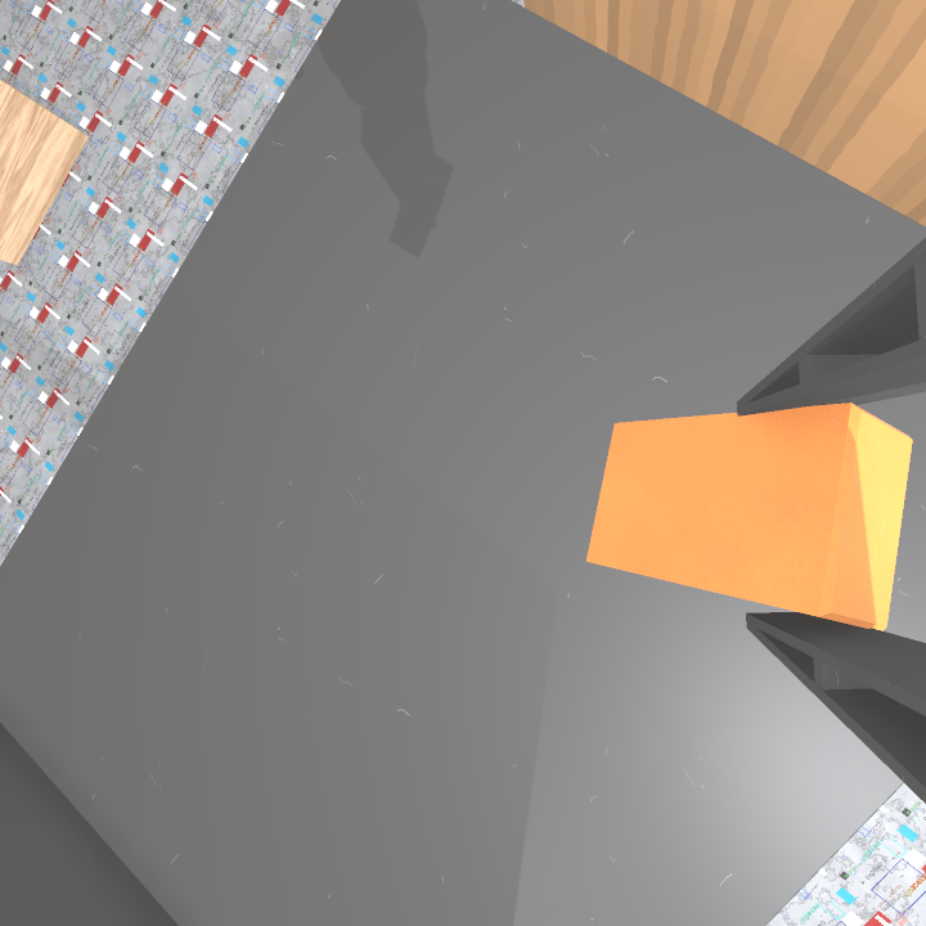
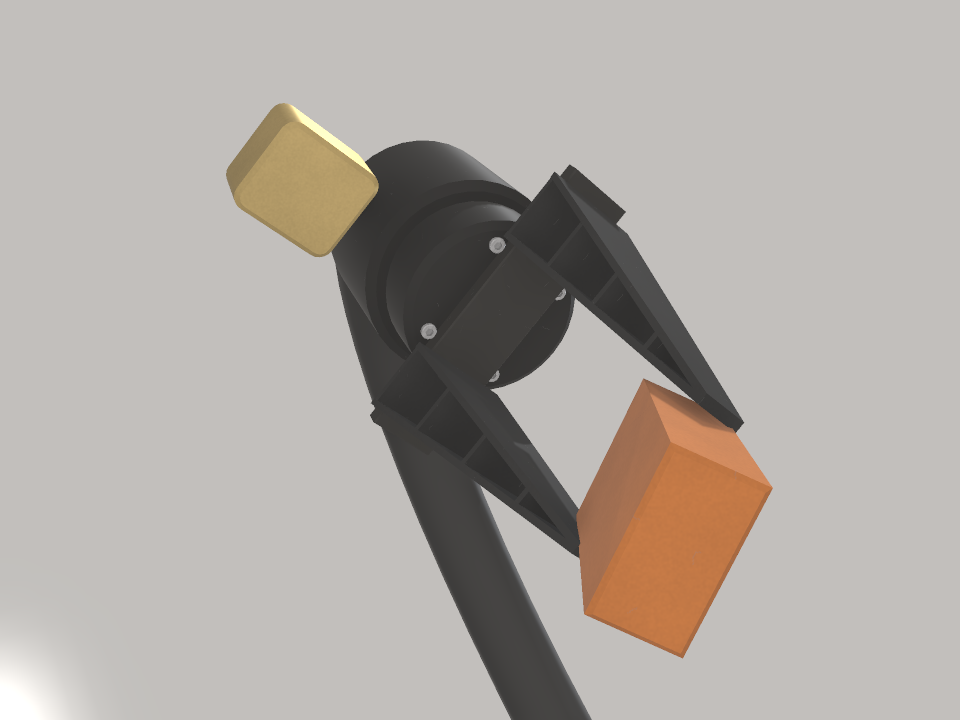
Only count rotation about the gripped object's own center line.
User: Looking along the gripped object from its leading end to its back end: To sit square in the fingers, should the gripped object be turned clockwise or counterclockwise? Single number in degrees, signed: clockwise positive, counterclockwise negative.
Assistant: 14
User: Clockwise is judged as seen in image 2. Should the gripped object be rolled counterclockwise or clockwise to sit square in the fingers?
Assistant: clockwise
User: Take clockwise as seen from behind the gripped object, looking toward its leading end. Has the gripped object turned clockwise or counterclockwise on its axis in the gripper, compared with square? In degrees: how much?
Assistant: 14° clockwise
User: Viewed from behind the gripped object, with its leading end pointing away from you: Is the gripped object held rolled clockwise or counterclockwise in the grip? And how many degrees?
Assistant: 14° clockwise
